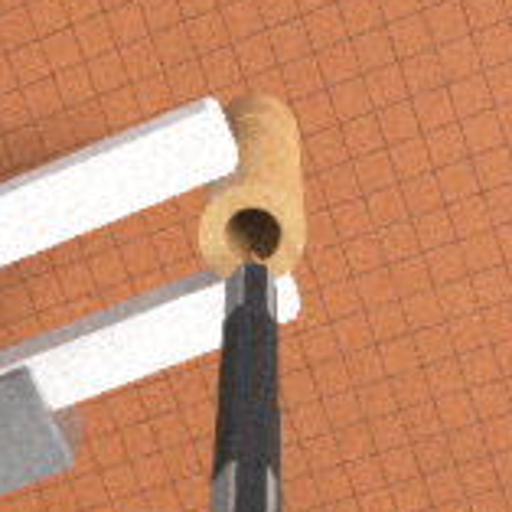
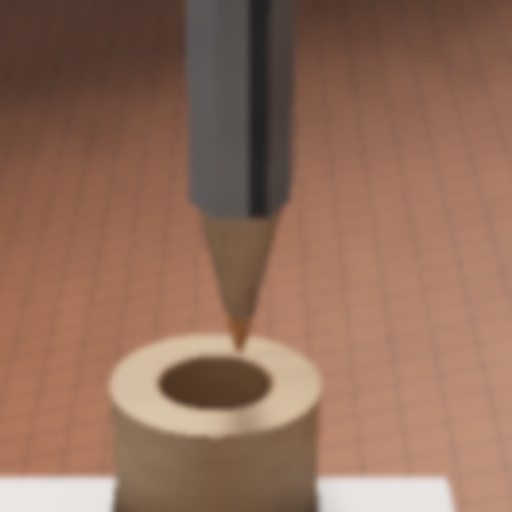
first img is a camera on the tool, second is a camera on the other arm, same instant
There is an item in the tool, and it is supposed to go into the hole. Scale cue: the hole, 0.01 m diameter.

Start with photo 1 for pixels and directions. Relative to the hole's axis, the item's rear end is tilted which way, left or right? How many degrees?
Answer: 0°
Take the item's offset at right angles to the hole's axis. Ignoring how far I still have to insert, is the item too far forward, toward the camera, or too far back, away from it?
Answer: It's too far back.
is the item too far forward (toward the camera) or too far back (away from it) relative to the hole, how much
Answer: too far back, 2 mm
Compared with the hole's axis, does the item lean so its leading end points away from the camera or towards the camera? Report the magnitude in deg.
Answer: 0°
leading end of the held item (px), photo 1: (252,255)
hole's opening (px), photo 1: (252,235)
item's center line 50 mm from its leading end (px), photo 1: (248,377)
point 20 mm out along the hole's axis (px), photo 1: (250,276)
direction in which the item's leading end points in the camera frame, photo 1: [0.03, -0.46, 0.89]
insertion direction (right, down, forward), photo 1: [0.03, -0.46, 0.89]
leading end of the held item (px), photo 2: (239,350)
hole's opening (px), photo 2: (215,382)
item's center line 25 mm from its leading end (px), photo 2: (240,70)
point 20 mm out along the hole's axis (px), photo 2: (214,168)
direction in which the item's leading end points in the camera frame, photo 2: [0.00, 0.88, 0.47]
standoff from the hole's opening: 0.004 m
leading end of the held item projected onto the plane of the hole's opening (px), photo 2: (239,386)
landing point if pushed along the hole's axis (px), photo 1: (252,248)
